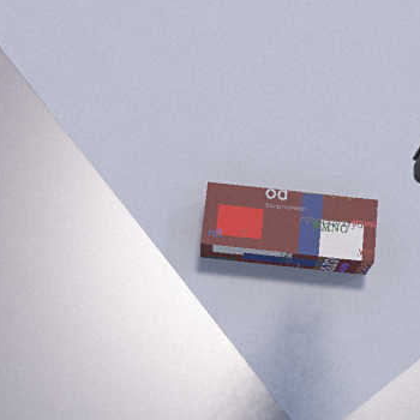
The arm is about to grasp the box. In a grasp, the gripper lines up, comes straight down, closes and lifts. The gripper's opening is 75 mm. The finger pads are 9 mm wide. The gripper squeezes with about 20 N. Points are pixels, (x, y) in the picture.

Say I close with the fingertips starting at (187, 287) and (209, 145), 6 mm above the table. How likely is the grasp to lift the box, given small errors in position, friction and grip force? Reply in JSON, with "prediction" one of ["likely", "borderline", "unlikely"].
{"prediction": "borderline"}
